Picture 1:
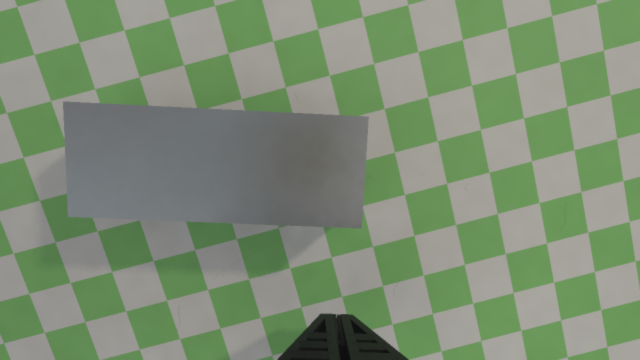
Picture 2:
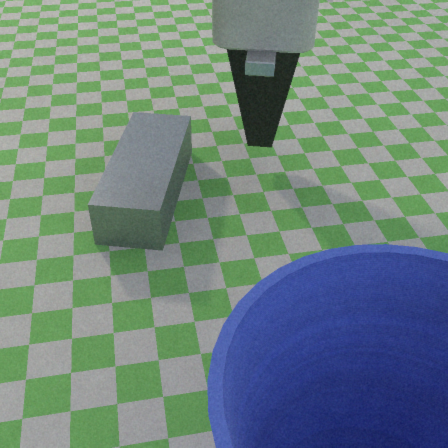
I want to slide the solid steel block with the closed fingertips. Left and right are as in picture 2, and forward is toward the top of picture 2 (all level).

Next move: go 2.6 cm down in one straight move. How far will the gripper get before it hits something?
About 1.5 cm
